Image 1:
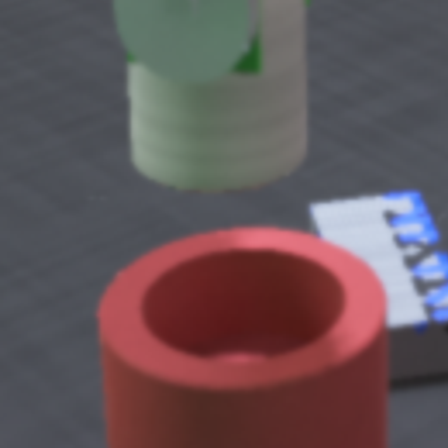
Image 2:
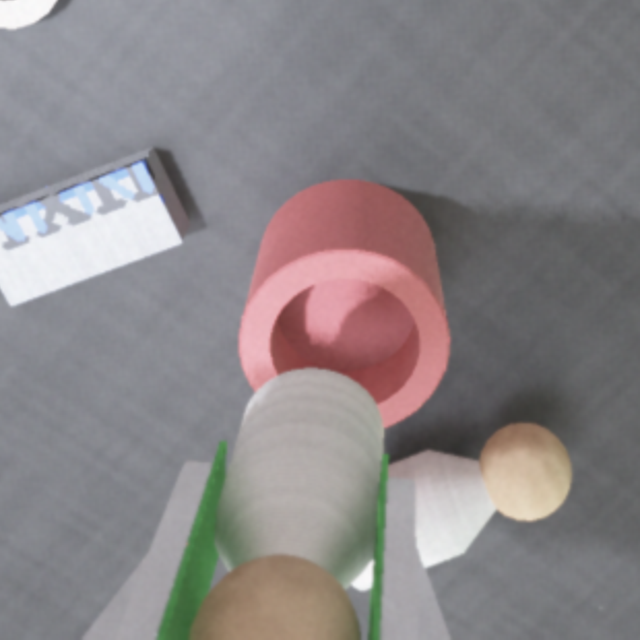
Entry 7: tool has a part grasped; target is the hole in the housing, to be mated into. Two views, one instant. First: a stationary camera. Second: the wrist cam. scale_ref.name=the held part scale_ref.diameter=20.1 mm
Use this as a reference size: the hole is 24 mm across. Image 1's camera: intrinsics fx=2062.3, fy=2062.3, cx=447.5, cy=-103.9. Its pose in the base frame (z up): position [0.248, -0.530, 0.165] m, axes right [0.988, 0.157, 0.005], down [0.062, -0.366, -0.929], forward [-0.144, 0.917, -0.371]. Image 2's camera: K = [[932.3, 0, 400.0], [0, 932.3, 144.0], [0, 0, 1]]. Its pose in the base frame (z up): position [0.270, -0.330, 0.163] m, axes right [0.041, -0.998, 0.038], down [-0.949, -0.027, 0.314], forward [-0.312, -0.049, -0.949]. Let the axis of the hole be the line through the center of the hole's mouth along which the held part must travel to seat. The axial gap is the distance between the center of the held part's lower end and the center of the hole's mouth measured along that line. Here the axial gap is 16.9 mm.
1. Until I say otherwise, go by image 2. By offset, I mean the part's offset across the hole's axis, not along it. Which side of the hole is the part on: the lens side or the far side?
the far side

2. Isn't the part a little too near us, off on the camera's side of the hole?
No
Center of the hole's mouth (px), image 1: (243, 301)
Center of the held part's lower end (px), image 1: (219, 155)
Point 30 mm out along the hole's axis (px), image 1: (235, 71)
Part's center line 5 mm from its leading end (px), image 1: (218, 115)
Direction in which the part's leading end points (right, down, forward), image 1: [-0.01, 0.95, 0.32]
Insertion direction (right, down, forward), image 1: [0.00, 0.93, 0.37]
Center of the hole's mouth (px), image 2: (345, 346)
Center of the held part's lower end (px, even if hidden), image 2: (313, 428)
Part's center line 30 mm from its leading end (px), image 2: (286, 587)
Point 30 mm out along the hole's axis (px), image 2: (340, 467)
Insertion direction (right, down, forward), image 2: [-0.04, -0.31, 0.95]
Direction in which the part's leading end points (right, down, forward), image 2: [0.02, -0.31, 0.95]
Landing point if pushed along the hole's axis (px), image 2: (319, 364)
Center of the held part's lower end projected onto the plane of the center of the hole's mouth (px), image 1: (225, 280)

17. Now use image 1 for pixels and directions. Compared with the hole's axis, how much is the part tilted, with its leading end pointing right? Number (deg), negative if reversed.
-1
